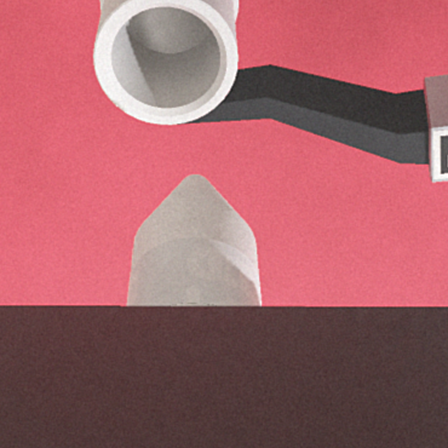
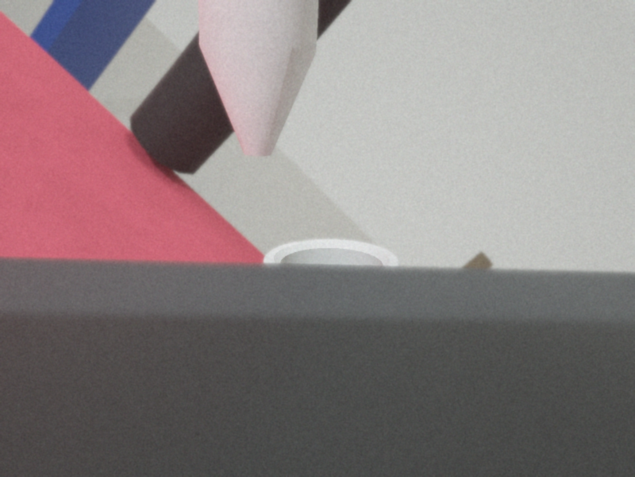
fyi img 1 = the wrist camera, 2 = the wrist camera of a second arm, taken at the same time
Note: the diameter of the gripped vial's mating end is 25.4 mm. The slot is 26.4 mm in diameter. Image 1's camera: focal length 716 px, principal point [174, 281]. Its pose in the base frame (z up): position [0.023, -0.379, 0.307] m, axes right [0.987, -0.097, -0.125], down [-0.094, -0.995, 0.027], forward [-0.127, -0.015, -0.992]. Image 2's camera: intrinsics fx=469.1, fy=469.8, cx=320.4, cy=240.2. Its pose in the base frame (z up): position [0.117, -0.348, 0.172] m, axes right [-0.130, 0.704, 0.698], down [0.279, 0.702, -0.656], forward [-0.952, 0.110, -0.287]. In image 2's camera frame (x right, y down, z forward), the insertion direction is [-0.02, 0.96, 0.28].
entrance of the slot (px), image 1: [165, 63]
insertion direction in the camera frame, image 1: [0.02, -0.71, 0.70]
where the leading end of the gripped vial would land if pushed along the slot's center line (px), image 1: [195, 123]
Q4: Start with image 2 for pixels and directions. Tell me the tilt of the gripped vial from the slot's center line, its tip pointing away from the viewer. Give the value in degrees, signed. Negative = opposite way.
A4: 0.3
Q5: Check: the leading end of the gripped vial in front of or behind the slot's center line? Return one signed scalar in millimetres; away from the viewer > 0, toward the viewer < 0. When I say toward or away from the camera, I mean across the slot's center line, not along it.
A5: -1.6
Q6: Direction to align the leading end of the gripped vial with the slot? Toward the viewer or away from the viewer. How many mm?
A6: away, 1.6 mm
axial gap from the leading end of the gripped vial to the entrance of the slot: 26.0 mm
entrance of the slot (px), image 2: [331, 257]
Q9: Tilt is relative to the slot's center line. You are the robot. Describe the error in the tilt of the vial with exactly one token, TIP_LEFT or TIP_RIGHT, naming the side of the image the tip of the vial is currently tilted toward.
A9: TIP_LEFT
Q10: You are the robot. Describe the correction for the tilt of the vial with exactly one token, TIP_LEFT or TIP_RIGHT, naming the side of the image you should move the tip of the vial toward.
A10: TIP_RIGHT
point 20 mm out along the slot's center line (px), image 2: [333, 179]
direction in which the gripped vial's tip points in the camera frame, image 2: [-0.05, 0.96, 0.29]
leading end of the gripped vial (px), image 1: [195, 185]
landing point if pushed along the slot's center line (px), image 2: [260, 259]
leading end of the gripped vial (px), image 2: [257, 154]
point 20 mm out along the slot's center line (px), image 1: [162, 108]
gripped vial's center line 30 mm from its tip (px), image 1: [194, 274]
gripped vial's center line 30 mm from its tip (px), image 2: [259, 13]
